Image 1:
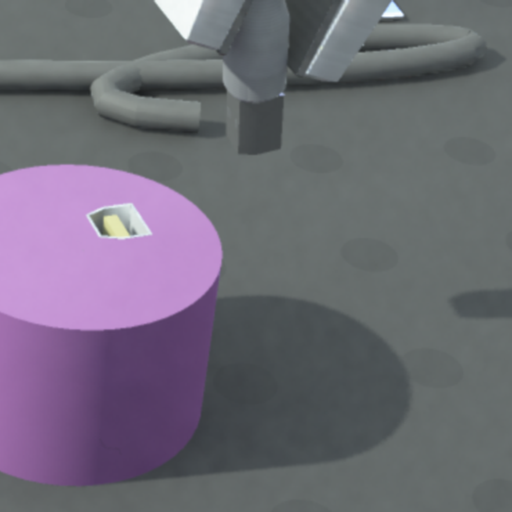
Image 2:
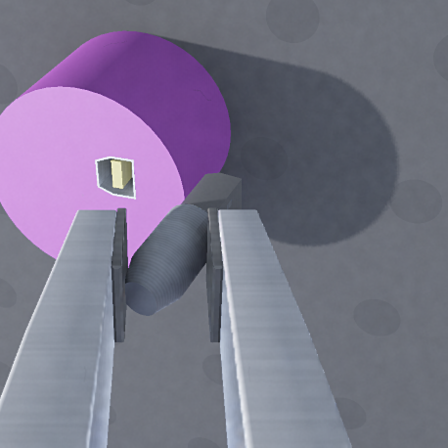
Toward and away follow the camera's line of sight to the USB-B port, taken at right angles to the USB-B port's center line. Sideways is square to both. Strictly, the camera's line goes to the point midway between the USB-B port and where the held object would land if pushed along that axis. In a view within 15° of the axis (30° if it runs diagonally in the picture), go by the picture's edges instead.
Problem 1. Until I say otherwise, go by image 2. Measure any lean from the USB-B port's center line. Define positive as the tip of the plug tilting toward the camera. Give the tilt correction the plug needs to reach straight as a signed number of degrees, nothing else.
-9
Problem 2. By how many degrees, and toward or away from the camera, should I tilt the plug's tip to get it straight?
9 degrees, away from the camera.
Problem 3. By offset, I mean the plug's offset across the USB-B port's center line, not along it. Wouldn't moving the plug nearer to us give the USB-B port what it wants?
No
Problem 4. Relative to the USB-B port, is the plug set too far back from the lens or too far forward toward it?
Too far forward toward the lens, 19 mm.
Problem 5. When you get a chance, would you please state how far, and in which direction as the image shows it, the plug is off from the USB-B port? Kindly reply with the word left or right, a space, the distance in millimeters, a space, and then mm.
right 19 mm
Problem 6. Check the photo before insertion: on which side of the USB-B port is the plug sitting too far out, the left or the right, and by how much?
The right, 19 mm
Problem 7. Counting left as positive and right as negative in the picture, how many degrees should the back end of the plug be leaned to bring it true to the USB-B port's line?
-4°
